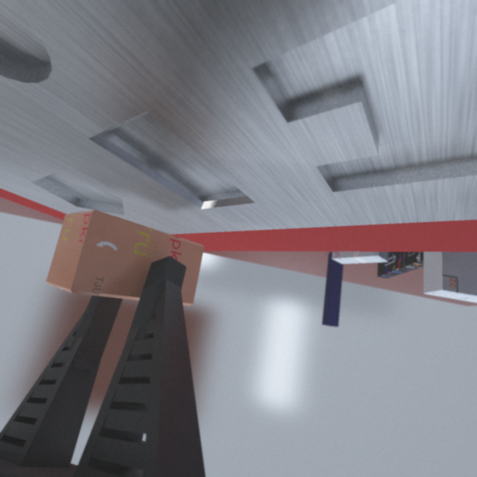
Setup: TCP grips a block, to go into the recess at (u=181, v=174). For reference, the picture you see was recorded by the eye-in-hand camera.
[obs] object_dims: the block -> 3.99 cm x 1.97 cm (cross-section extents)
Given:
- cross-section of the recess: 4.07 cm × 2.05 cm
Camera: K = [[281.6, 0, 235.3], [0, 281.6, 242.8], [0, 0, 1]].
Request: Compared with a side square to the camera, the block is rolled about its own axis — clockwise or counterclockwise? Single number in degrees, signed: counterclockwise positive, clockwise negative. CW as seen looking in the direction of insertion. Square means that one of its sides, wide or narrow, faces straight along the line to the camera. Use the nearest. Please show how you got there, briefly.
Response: Across its leading end, its midline runs from [81, 211] to [185, 244]
Square to the camera, that would run from [77, 215] to [197, 243]
So it's rolled about 29° clockwise
Final answer: -29
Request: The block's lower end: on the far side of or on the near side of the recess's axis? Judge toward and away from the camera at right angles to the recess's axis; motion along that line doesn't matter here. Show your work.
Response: Leading end at [141, 230], recess at [181, 174]
Gap along the axis ≈ 14.9 mm
Pushed straight in, it lands at [152, 189]
Its miss has a component of 23.2 px to the far side
Scale that way ≈ 1.27 px/mm
Offset = 23.2 / 1.27 = 18.3 mm
Final answer: Far side
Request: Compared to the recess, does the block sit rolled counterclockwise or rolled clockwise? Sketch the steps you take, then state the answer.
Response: Across its leading end, its midline runs from [81, 211] to [185, 244]
Matched to the recess, that would run from [83, 211] to [183, 244]
So it's rolled about 4° counterclockwise
Final answer: Counterclockwise
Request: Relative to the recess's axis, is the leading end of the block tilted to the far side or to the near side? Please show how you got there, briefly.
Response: If it were straight, the block would be seen about 76° from end-on
It's seen about 81° from end-on
Its rear end leans 81 - 76 = 5° to the far side, so its leading end points to the near side
Final answer: Near side
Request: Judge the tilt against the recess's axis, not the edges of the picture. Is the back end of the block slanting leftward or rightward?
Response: It slants rightward.
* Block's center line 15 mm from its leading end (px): [130, 275]
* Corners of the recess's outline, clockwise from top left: [98, 141], [147, 119], [247, 200], [201, 206]
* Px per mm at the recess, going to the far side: 1.5
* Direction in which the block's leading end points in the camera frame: [0.17, -0.97, 0.17]
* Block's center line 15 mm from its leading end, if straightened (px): [128, 274]
